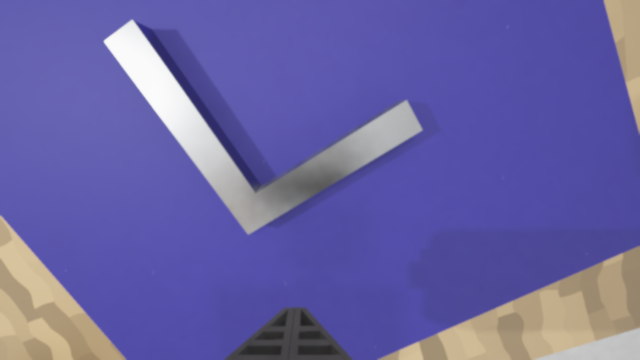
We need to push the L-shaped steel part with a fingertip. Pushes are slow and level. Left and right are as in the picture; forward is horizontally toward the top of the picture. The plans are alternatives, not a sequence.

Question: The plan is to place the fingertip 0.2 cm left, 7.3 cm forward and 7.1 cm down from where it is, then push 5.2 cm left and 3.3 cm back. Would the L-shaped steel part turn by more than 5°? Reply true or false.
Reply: false

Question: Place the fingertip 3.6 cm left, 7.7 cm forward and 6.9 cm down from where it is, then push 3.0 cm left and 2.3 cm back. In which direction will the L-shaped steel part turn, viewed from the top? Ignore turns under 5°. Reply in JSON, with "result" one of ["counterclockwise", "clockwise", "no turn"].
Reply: {"result": "counterclockwise"}

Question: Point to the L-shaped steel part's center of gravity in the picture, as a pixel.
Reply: [261, 146]

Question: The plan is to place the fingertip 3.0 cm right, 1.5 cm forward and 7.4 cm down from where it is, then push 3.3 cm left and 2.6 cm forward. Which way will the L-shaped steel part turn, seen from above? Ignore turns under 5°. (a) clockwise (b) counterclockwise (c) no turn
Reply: c

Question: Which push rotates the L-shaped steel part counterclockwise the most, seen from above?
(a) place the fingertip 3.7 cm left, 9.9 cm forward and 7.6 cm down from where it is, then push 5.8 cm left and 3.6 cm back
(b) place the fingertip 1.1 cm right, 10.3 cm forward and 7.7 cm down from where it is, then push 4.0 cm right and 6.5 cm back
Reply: (a)

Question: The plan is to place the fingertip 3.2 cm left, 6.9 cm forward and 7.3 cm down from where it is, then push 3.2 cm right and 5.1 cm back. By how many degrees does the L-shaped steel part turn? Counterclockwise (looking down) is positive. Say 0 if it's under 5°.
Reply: 0
